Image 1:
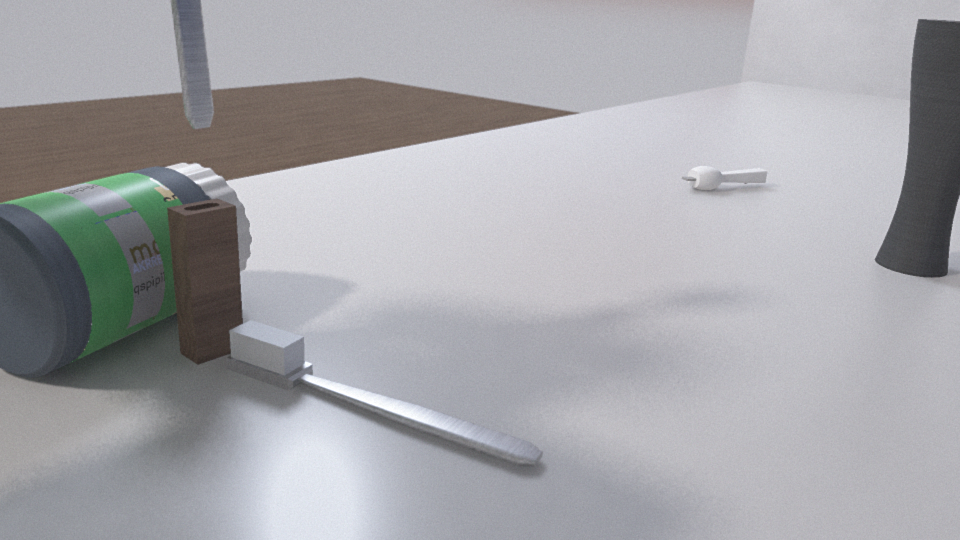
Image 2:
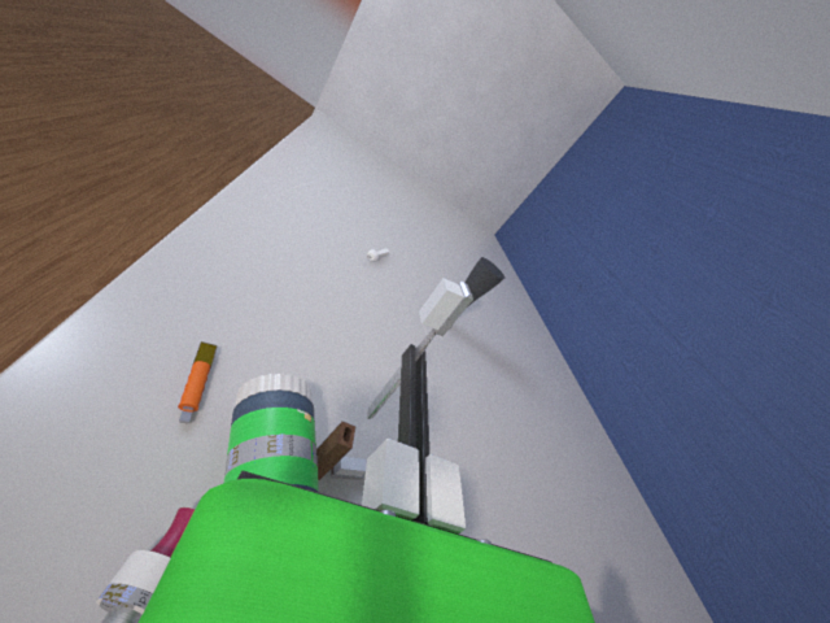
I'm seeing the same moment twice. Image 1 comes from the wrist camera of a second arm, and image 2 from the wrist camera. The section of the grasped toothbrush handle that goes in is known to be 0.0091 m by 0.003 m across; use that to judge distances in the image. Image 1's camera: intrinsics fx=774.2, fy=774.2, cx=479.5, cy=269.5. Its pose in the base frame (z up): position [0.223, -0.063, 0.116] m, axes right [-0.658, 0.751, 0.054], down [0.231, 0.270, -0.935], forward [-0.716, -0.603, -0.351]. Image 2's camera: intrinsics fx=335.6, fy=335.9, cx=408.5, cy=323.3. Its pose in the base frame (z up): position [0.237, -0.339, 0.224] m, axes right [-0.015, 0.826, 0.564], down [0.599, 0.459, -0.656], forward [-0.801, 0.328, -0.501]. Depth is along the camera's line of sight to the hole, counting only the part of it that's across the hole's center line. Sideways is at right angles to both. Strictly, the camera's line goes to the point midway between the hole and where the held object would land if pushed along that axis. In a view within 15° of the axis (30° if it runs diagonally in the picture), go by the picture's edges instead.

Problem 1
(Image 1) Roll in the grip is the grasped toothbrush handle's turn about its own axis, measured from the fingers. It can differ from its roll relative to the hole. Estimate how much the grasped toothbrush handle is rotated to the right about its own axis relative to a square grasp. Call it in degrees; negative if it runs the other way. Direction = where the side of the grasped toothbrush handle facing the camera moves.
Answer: 9
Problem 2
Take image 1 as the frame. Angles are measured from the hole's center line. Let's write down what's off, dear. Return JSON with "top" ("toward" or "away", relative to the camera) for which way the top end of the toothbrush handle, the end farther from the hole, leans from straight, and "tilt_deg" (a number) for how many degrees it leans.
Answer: {"top": "away", "tilt_deg": 4}
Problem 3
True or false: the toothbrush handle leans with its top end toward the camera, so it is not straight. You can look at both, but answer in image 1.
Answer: False
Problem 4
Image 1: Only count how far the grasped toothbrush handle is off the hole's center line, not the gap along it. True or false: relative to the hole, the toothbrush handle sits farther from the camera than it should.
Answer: False
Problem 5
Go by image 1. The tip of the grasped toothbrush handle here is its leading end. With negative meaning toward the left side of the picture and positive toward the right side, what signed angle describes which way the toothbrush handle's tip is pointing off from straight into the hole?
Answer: +3°
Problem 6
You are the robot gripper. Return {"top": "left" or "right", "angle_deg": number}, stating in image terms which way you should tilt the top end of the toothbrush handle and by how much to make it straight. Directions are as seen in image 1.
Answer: {"top": "right", "angle_deg": 3}
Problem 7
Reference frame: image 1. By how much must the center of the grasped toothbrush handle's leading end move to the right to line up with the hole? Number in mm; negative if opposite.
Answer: -1
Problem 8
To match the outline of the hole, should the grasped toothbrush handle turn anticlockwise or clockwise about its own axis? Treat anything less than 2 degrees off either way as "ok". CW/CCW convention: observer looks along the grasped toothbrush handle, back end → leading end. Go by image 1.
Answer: clockwise
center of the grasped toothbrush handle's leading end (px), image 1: (201, 127)
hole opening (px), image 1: (202, 206)
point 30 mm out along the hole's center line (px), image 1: (194, 105)
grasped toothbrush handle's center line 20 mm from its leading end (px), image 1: (192, 55)
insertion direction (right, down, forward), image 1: [-0.05, 0.93, 0.35]
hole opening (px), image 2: (347, 434)
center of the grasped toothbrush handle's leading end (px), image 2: (368, 415)
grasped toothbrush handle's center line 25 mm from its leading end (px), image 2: (387, 391)
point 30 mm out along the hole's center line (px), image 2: (370, 409)
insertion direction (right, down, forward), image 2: [-0.56, 0.66, 0.50]
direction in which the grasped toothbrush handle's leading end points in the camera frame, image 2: [-0.49, 0.69, 0.53]
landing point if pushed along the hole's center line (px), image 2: (349, 434)
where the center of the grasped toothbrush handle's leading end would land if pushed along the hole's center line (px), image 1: (207, 207)
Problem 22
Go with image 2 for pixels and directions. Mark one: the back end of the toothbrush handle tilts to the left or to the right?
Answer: left
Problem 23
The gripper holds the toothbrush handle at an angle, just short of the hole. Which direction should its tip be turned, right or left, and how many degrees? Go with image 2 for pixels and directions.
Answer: Left, 4 degrees
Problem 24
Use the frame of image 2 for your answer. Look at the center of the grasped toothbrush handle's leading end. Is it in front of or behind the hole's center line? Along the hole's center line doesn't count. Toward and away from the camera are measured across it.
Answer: behind
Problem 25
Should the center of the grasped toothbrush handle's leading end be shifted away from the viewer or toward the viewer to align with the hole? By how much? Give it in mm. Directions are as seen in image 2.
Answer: 1 mm toward
